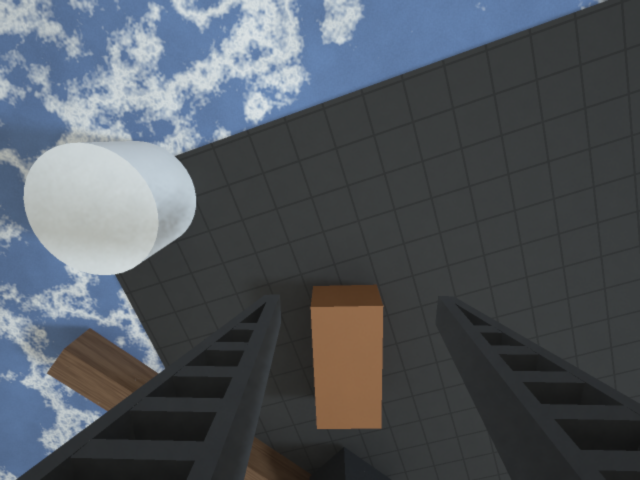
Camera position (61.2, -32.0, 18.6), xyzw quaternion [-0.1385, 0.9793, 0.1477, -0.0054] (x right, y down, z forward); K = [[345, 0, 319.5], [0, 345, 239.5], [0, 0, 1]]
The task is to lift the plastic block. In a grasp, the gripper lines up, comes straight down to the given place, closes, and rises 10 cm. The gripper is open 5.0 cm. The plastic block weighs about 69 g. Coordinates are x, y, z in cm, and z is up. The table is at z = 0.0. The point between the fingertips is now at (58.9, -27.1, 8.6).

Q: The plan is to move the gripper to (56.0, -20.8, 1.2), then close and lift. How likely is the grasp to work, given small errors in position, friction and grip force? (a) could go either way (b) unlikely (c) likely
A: b

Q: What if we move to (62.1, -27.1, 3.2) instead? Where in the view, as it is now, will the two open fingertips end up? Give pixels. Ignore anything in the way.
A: (230, 234) and (336, 235)

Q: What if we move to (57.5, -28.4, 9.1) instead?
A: (332, 292) and (500, 293)

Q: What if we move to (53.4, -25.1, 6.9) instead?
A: (408, 365) and (536, 367)

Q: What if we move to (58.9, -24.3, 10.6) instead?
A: (248, 423) and (421, 426)

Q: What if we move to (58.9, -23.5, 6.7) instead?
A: (264, 360) and (388, 362)

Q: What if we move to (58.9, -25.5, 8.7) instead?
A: (268, 351) and (419, 353)

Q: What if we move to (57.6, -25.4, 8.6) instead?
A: (305, 362) and (453, 365)

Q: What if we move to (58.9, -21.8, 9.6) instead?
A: (239, 454) and (386, 457)
